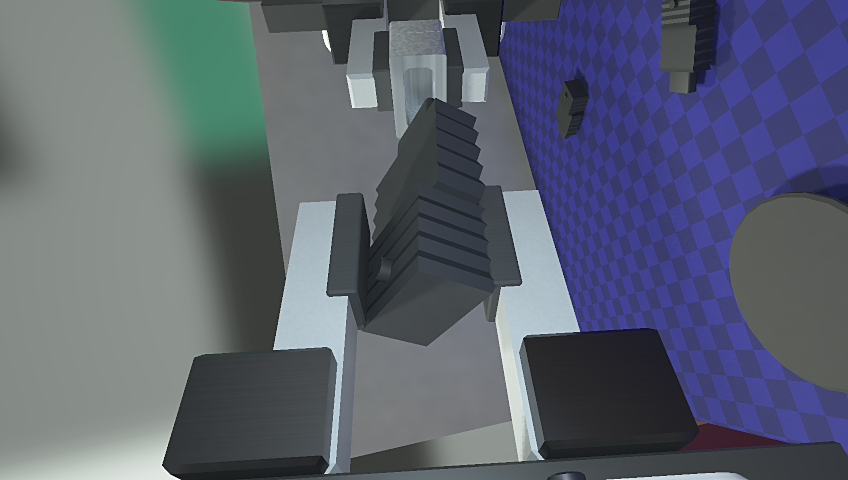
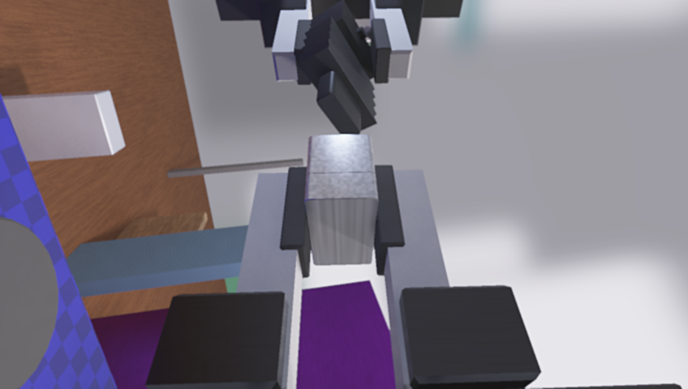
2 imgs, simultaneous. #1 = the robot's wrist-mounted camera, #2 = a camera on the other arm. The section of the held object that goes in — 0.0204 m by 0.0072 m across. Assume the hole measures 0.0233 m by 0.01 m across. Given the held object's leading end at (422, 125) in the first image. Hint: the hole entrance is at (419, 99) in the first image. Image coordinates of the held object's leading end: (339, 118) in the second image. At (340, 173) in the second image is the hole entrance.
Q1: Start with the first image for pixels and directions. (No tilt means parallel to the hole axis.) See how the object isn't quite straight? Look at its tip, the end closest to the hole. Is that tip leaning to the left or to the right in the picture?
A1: Right
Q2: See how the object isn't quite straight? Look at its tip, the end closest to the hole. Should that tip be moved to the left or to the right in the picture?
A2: Left
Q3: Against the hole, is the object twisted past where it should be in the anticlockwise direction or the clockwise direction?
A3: clockwise
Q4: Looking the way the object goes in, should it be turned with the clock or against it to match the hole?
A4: Against it
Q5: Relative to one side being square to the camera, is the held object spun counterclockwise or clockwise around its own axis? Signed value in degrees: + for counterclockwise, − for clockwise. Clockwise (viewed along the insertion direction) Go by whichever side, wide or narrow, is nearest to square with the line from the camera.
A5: -29
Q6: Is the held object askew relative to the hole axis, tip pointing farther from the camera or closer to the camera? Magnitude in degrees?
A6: closer, 1 degree
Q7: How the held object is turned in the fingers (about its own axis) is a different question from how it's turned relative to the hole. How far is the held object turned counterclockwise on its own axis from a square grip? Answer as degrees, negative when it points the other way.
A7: -31
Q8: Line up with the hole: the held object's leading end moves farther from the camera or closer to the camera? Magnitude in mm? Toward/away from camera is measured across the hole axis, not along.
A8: farther, 5.3 mm
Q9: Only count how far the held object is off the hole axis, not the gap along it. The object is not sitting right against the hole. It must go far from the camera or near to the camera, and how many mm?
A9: Far from the camera, by 5.3 mm.
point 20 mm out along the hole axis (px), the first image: (422, 136)
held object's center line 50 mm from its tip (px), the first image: (422, 261)
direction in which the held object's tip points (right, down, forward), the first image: [-0.01, -0.78, 0.63]
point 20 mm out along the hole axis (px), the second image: (339, 133)
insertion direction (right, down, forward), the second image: [0.03, 0.75, -0.66]
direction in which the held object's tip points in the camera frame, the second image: [-0.01, 0.74, -0.67]
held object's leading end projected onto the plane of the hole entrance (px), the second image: (340, 161)
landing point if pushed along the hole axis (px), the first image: (419, 85)
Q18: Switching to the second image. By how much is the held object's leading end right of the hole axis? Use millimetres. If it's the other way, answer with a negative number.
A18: -0.1
